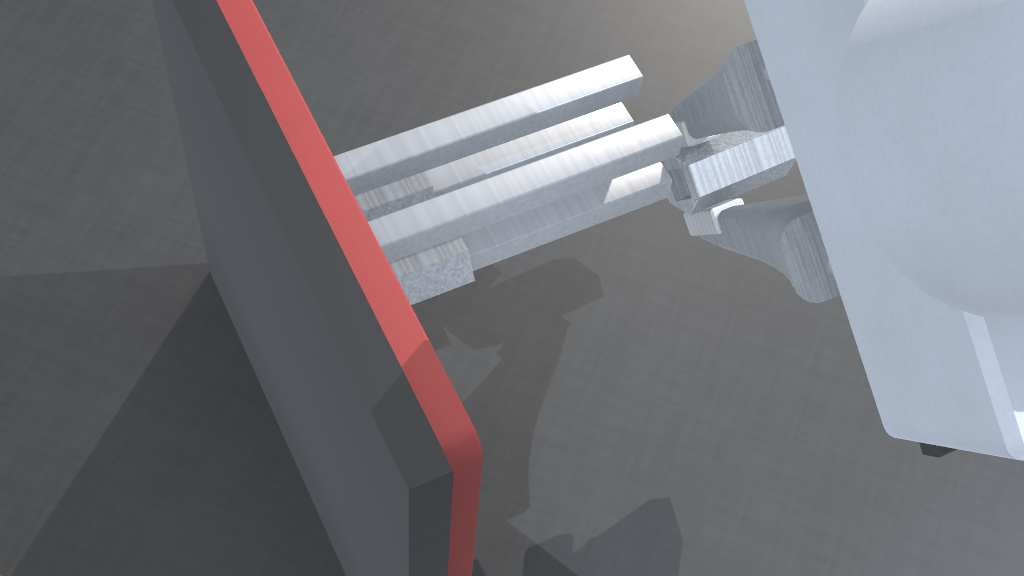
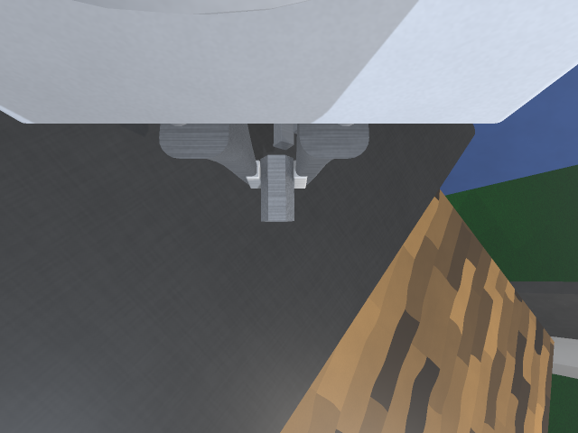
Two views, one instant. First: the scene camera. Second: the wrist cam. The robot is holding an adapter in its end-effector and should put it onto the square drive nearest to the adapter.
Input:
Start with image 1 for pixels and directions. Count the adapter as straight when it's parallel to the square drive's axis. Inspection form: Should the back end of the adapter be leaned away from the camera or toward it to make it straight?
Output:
The back end should be leaned 8.2° toward the camera.
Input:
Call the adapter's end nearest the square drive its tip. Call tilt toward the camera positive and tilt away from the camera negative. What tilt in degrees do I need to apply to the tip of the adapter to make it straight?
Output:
-8.2°
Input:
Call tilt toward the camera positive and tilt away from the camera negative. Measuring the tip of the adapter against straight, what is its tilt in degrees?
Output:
+8.2°
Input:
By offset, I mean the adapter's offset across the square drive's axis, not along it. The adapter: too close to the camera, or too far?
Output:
Too far
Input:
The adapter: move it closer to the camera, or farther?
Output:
Closer
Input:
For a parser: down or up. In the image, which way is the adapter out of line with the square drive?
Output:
down
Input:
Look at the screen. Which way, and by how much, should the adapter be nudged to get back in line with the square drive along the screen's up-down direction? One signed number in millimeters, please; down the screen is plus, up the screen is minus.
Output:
-2.5 mm
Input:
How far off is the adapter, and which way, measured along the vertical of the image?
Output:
2.5 mm toward the bottom
